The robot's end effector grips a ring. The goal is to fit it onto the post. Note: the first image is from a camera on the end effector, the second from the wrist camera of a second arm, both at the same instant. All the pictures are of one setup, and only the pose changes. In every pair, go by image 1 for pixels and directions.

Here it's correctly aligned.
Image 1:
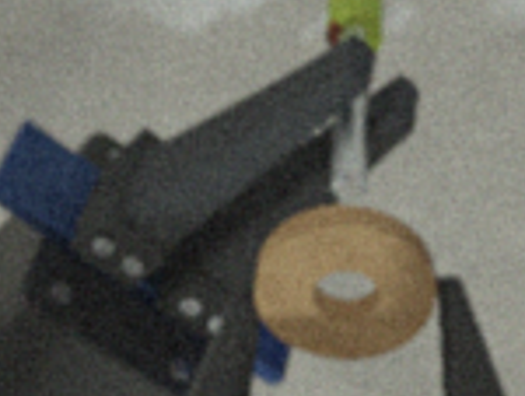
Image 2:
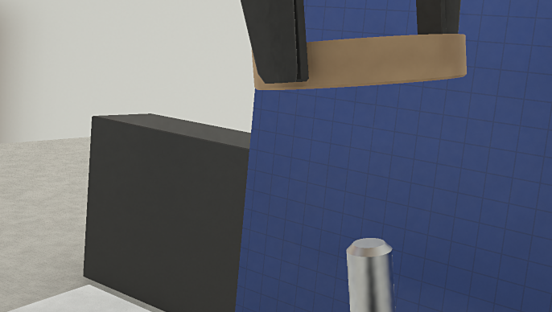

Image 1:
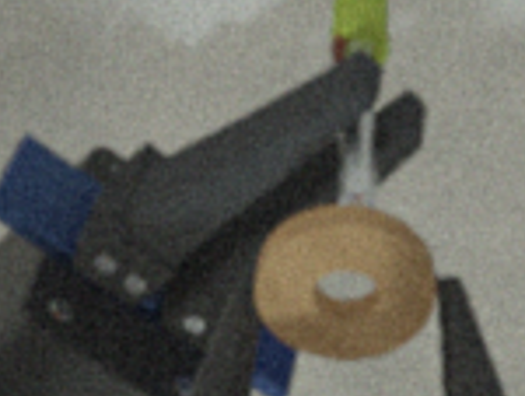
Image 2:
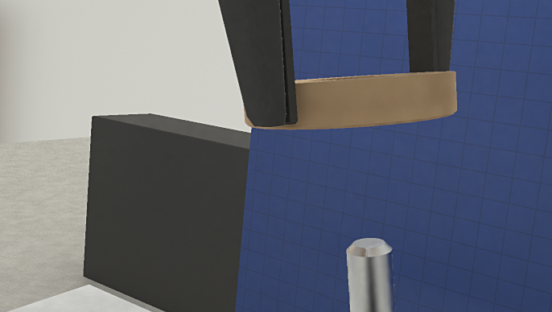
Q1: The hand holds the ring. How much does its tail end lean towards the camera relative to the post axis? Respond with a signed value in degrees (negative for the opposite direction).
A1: 0.2

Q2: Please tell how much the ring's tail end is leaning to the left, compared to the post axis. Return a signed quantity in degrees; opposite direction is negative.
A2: -0.2

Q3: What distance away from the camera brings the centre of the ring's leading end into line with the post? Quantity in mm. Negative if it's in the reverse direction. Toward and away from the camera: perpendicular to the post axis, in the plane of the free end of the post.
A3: 1
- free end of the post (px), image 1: (357, 210)
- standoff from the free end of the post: 18 mm
